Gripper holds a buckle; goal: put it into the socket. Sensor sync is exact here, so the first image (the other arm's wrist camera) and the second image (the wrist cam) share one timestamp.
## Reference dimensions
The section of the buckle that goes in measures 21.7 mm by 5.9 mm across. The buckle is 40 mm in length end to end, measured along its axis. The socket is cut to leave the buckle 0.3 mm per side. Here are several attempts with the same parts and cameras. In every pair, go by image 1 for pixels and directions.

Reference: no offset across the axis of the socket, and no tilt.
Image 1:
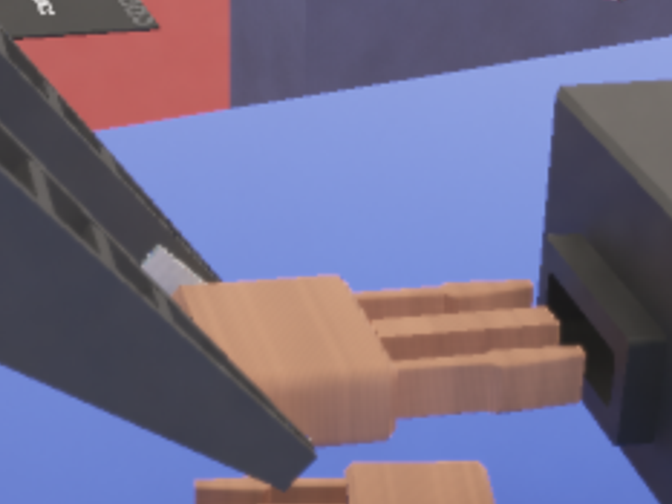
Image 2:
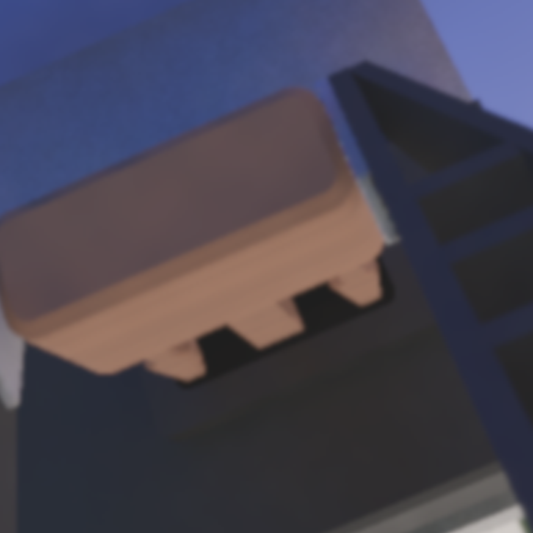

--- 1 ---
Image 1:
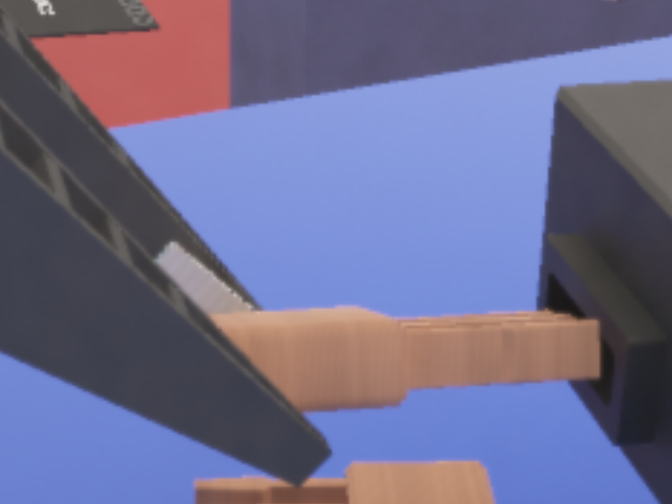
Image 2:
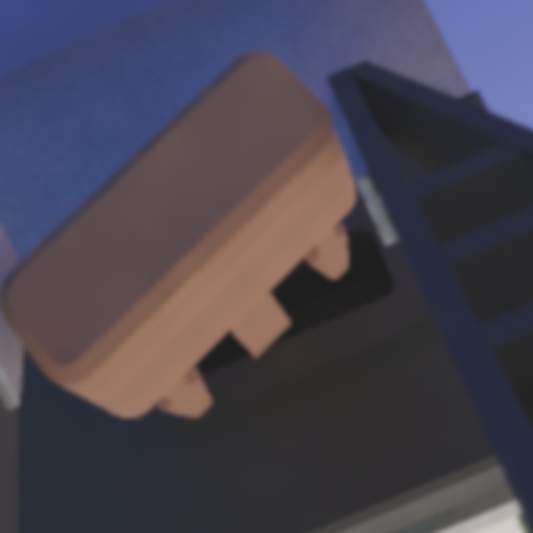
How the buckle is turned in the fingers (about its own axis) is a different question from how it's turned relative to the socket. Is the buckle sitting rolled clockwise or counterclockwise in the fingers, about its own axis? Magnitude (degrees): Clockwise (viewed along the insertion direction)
21 degrees counterclockwise
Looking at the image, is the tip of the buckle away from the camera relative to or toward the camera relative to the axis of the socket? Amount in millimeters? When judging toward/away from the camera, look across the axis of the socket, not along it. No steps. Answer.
2.0 mm toward
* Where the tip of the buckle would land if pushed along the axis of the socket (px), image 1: x=584, y=341
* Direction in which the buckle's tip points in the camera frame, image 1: [0.98, -0.09, 0.16]

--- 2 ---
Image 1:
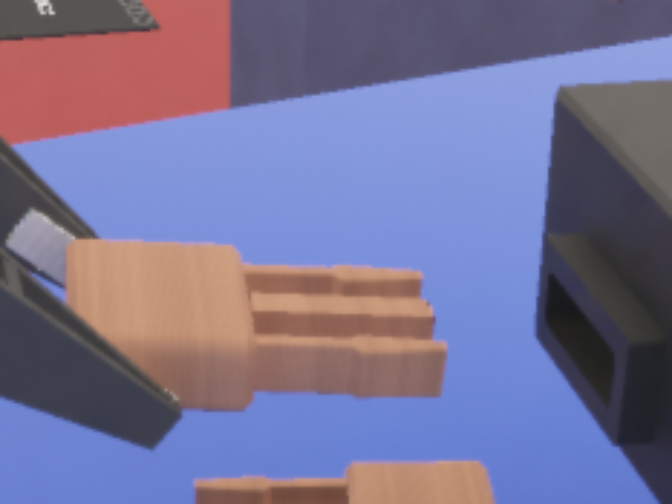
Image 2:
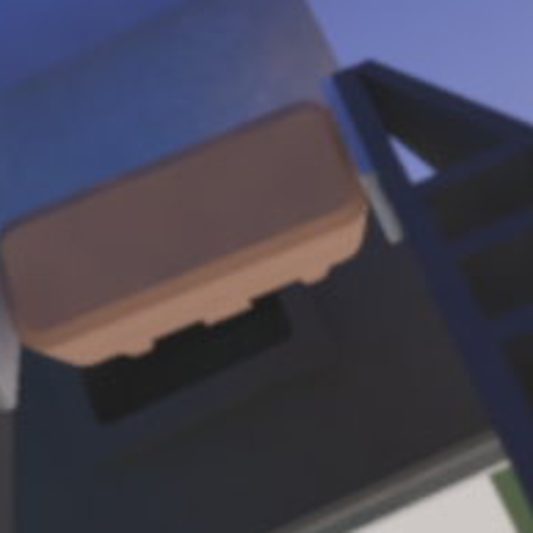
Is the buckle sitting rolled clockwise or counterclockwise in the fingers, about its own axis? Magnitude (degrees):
0 degrees
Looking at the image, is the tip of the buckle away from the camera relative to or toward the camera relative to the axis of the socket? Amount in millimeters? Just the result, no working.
7.6 mm away
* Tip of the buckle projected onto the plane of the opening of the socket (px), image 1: x=554, y=322
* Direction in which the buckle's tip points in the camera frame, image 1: [0.99, 0.00, 0.15]

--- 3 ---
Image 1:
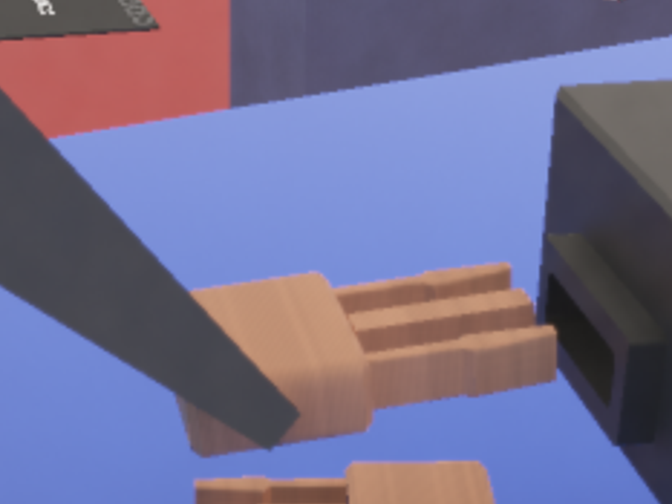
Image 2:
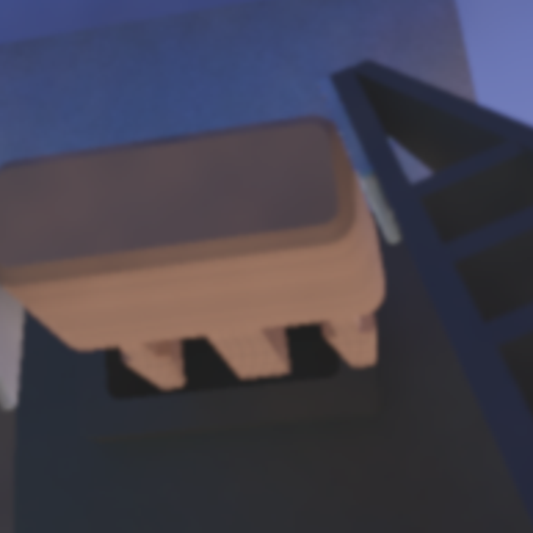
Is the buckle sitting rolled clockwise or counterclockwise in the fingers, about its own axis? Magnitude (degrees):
15 degrees clockwise
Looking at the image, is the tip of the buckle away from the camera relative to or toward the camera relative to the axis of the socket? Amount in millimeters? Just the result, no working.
4.3 mm away
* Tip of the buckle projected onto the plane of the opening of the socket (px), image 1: x=564, y=317
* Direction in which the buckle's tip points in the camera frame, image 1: [0.98, -0.18, 0.12]

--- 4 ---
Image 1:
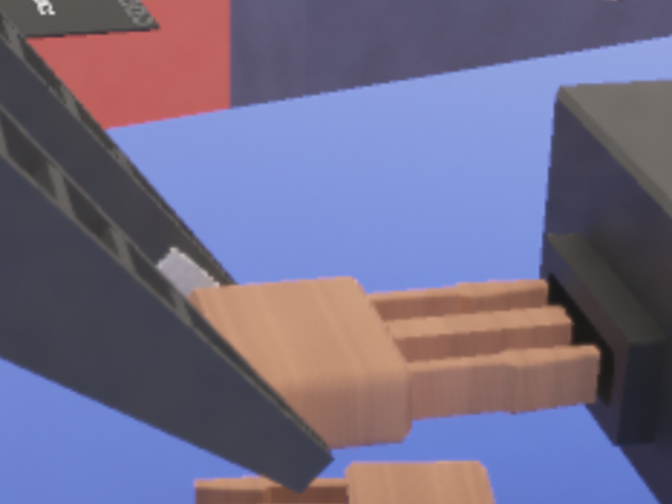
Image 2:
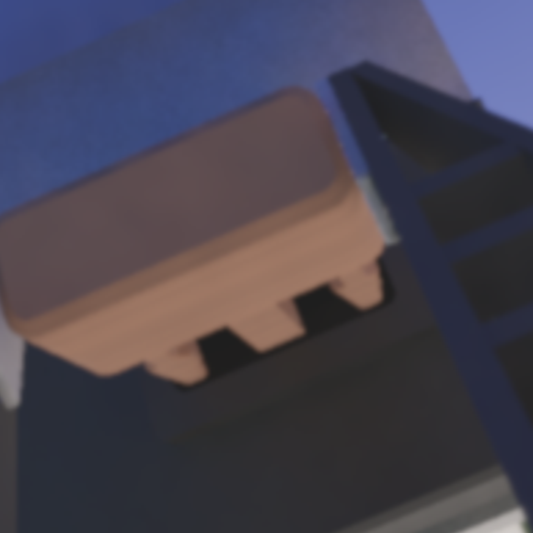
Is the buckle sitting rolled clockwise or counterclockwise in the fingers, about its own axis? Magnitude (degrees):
0 degrees
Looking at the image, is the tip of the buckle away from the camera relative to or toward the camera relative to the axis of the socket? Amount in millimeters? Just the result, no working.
0.0 mm
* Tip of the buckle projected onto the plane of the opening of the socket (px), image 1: x=578, y=338
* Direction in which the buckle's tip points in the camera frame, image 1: [0.97, -0.12, 0.19]
